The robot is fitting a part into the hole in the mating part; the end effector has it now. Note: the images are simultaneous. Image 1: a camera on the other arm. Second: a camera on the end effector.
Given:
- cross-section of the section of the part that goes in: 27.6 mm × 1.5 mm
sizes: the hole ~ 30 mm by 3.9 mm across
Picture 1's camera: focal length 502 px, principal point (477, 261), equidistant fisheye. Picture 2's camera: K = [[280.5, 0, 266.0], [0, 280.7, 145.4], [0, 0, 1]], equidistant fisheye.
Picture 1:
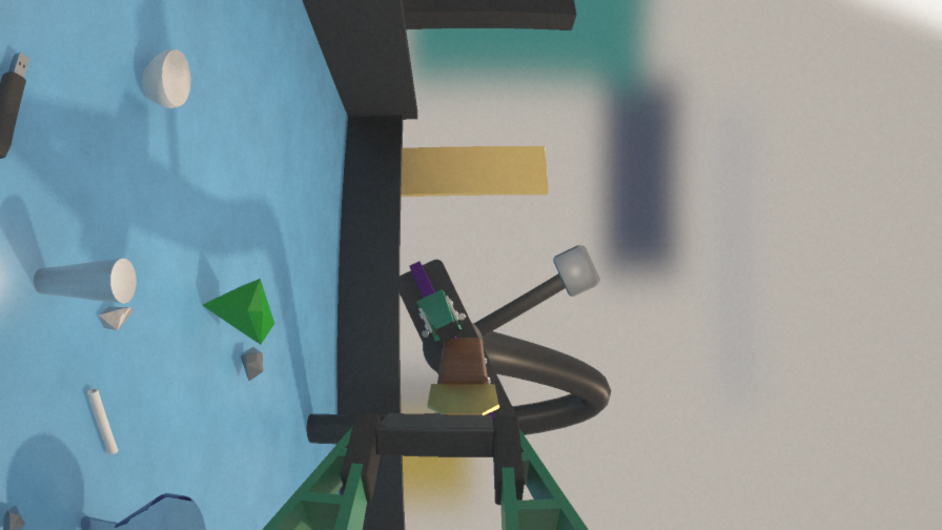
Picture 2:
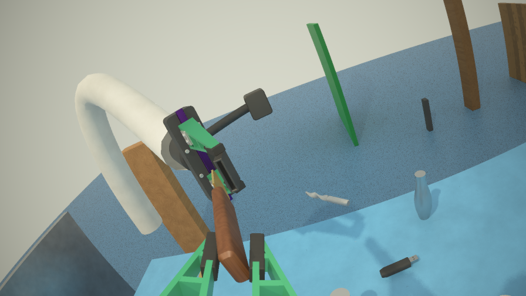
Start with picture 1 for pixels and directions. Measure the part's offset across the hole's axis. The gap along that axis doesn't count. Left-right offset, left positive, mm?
-7 mm
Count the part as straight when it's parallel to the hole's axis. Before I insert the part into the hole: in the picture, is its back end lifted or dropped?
Lifted
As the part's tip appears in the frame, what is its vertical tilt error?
Tip tilted down
